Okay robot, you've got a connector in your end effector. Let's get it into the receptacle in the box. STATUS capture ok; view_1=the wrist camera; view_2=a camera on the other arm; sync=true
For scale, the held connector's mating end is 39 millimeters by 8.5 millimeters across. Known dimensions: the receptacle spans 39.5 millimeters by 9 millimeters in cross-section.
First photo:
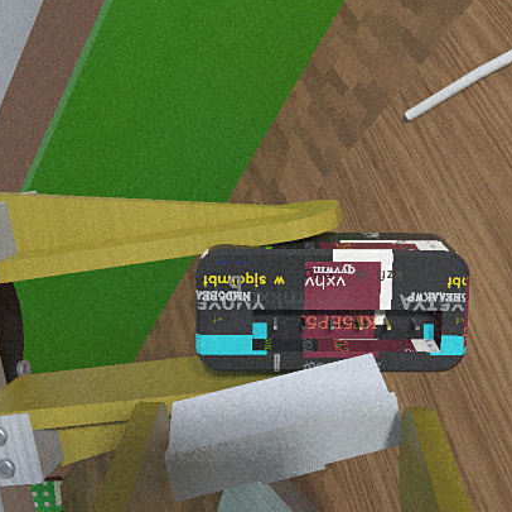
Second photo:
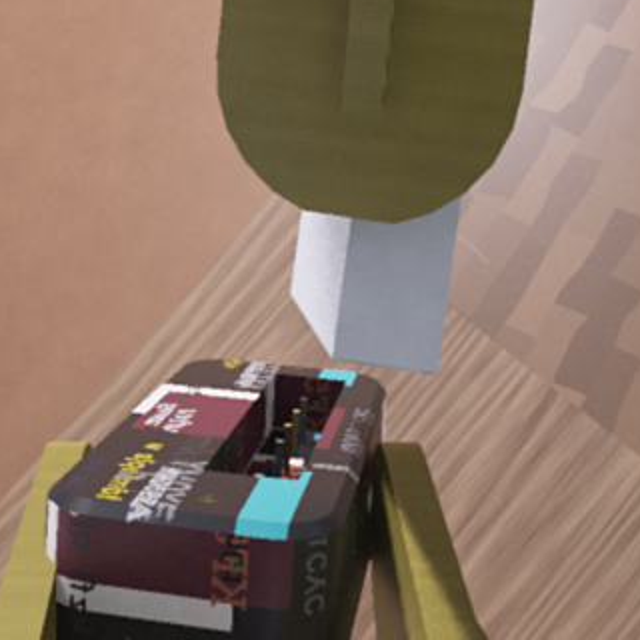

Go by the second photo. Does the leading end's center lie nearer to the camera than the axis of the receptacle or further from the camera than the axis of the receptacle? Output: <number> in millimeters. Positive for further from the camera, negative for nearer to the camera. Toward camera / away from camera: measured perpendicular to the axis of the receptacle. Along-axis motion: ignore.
-15.6
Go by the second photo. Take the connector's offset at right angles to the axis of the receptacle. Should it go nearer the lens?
No
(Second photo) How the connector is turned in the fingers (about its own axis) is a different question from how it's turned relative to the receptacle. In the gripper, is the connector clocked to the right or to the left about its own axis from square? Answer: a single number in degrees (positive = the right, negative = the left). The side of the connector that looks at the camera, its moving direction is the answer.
13
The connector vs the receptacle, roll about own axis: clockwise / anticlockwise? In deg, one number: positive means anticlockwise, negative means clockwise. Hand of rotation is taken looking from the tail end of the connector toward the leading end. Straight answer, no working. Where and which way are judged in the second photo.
13
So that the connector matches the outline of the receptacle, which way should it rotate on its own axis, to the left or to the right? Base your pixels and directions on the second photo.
left
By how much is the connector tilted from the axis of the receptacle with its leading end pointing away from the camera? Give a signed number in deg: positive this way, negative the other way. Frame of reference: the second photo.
-3
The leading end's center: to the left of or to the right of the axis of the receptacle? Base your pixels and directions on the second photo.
right
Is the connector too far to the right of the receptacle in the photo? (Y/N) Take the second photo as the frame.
Y
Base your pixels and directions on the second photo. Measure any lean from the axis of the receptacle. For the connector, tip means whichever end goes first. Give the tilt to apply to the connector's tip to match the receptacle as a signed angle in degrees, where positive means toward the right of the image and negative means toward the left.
+5°
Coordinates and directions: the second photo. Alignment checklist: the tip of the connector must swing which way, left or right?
right
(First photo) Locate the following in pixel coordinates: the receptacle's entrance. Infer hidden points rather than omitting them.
(347, 330)
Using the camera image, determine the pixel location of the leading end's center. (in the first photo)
(277, 396)
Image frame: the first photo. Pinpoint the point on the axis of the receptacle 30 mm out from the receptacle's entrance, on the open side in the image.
(366, 395)
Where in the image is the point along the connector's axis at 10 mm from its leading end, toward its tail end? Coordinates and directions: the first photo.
(282, 425)
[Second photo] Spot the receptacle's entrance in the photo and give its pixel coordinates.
(284, 418)
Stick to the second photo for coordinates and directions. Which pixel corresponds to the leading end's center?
(351, 329)
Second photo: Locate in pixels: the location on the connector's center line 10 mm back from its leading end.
(366, 224)
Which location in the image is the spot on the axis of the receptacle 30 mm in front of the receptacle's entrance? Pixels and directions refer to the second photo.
(298, 141)
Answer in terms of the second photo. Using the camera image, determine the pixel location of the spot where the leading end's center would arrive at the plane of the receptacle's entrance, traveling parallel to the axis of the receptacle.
(344, 468)
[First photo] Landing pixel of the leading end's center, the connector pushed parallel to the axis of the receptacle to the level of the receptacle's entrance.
(276, 367)
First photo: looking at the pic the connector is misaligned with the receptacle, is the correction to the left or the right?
to the right
